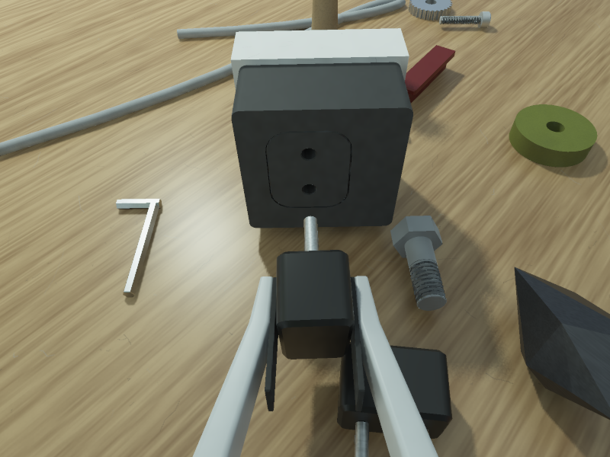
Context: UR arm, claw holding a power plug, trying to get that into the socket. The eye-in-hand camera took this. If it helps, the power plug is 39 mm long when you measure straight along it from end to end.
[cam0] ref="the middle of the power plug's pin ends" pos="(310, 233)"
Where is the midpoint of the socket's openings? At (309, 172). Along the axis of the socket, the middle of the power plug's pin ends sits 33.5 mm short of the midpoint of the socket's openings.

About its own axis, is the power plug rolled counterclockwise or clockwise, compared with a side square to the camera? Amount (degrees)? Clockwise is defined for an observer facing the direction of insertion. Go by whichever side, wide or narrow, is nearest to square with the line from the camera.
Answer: clockwise, 1°
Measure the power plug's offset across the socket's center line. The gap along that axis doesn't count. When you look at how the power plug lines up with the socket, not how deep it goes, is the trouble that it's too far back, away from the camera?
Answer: No
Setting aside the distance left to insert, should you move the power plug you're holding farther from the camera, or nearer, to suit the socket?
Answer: Farther
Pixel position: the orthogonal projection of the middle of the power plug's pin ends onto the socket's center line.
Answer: (310, 237)
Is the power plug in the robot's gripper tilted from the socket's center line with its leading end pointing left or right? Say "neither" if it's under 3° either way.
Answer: neither
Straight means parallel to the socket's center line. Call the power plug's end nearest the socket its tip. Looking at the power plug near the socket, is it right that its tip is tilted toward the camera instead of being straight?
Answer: Yes
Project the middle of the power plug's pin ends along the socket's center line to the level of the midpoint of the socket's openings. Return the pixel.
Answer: (309, 168)
